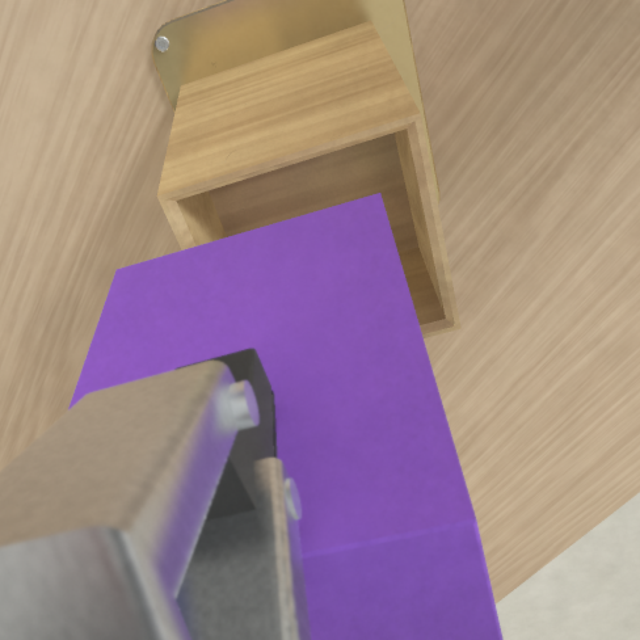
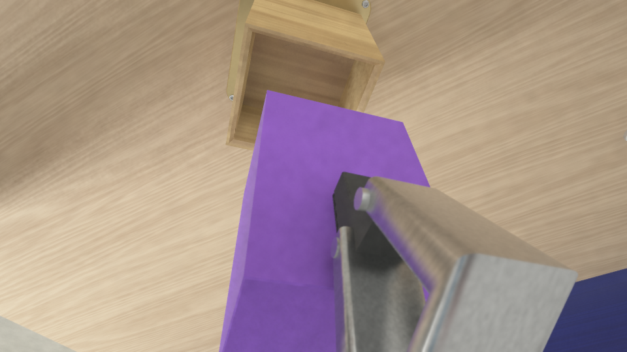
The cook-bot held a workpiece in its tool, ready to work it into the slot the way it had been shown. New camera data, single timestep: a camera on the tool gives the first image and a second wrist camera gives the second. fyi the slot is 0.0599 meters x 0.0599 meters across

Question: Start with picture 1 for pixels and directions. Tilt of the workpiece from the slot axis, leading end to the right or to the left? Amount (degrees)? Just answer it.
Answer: 1 degree right
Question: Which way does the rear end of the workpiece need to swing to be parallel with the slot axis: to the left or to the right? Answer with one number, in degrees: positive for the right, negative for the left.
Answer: 1
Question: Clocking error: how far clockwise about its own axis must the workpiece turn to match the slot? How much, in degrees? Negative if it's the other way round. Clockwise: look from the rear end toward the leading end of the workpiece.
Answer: 0
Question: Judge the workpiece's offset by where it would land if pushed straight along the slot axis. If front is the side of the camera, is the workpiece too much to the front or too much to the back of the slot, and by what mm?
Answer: Too much to the front, 4.2 mm.
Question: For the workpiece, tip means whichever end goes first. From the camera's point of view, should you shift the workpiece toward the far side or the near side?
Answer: The far side
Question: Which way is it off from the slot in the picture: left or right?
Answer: Left
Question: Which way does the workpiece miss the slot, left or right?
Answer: left
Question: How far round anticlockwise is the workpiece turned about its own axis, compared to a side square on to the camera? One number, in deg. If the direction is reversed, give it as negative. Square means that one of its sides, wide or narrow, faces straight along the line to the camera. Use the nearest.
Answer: 16
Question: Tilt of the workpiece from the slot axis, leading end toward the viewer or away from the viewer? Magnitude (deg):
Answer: 2 degrees away
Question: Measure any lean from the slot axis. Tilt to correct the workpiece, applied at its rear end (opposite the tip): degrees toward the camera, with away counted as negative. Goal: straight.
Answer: -2°
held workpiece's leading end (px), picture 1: [284, 338]
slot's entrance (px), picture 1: [320, 267]
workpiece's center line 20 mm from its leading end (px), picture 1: [286, 395]
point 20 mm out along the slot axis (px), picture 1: [327, 310]
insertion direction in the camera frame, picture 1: [-0.03, -0.62, 0.78]
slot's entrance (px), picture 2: [299, 106]
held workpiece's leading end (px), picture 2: [317, 160]
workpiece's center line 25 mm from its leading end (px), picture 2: [320, 199]
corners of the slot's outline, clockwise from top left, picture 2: [251, 32], [375, 66], [336, 163], [232, 141]
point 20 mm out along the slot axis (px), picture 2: [299, 126]
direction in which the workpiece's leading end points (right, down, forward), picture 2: [-0.03, -0.66, 0.75]
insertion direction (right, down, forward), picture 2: [-0.03, -0.62, 0.78]
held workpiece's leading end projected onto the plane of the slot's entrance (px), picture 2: [314, 120]
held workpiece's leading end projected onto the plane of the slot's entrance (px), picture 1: [278, 258]
